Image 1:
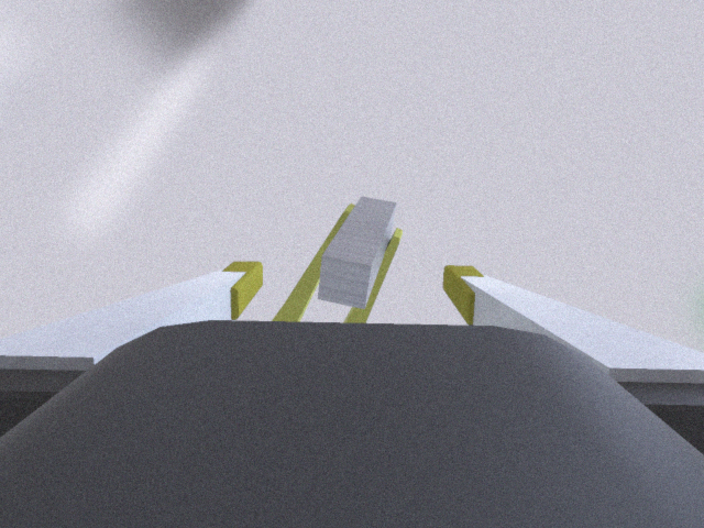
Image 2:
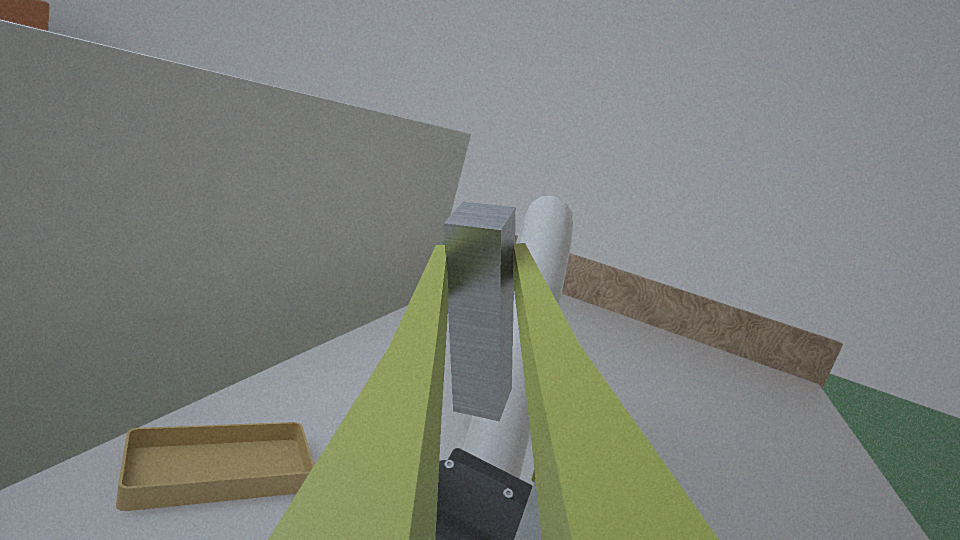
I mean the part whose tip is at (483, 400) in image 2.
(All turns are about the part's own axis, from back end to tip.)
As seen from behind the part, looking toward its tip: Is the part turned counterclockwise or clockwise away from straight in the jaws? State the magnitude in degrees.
18° clockwise
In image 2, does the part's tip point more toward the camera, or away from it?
away
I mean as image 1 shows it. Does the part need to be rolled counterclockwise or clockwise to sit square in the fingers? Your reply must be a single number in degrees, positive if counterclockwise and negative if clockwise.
-18
